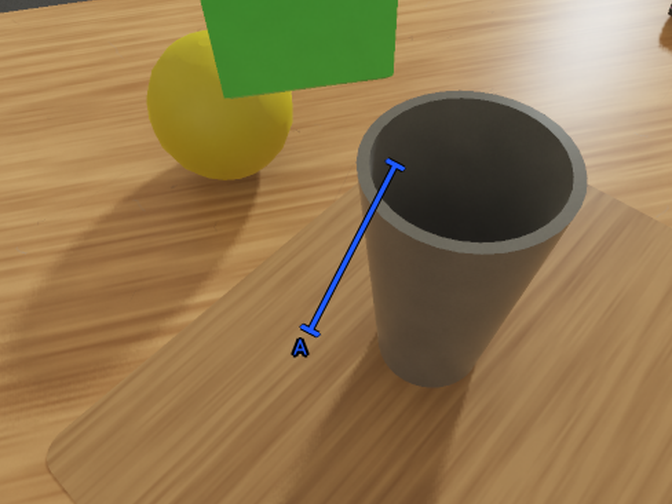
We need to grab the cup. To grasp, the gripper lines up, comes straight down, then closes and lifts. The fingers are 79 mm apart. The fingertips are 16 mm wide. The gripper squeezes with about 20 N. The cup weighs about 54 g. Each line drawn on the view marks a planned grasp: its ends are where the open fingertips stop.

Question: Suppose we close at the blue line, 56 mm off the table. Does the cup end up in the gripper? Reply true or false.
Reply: false
